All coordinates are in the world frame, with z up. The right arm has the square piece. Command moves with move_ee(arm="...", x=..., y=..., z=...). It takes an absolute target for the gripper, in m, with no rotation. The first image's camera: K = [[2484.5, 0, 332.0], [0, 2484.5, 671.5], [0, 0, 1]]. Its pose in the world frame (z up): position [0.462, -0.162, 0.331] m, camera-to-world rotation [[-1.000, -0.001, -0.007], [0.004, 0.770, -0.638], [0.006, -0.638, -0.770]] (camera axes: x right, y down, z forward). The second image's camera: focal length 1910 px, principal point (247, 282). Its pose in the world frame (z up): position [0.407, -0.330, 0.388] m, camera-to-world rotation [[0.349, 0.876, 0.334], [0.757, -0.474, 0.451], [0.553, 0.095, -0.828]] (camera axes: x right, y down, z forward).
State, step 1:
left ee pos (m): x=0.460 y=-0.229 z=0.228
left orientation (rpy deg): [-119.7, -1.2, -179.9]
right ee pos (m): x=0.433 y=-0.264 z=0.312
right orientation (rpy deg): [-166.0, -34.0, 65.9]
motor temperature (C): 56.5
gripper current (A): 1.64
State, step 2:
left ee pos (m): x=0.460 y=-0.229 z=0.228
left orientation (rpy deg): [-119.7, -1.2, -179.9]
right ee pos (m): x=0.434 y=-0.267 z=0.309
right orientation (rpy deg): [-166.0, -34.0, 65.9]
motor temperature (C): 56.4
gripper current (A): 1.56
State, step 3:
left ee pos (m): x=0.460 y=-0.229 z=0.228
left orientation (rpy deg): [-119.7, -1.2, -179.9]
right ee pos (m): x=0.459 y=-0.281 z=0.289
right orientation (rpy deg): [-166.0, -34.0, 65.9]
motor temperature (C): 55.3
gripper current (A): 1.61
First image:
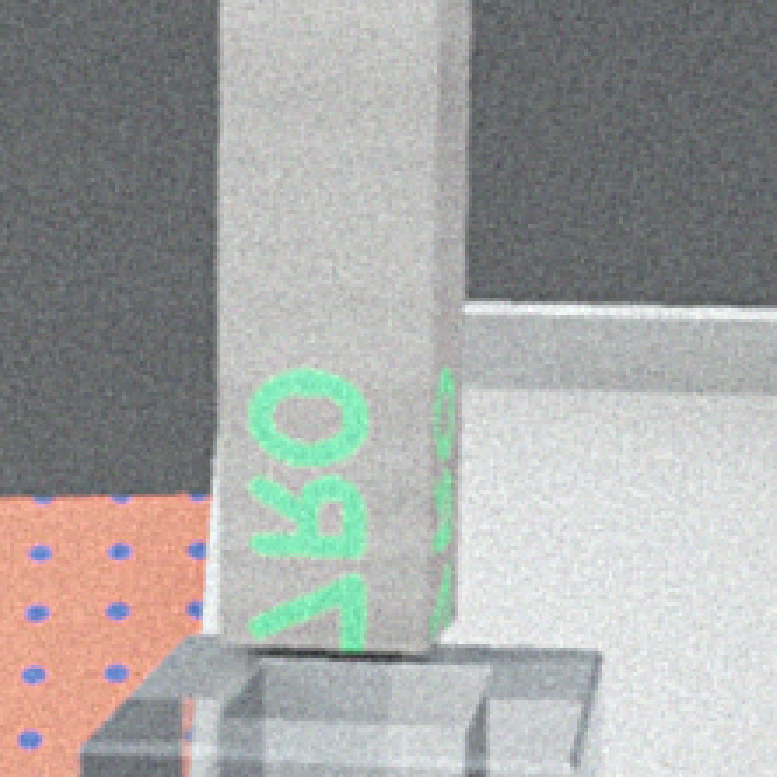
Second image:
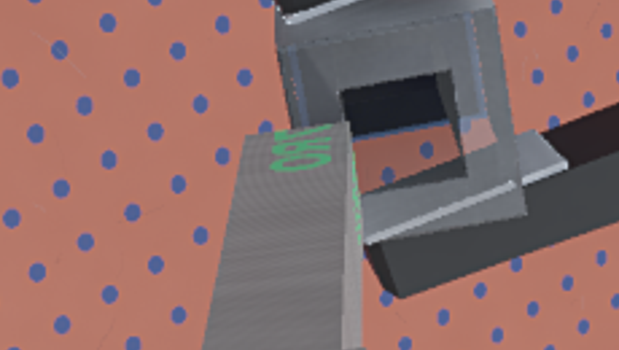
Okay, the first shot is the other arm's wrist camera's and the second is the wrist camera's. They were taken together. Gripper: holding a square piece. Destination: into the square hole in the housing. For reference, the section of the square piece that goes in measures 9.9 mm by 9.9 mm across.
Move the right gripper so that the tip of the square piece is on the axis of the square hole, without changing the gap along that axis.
move_ee(arm="right", x=0.458, y=-0.273, z=0.295)
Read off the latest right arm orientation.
[-166.0, -34.0, 65.9]
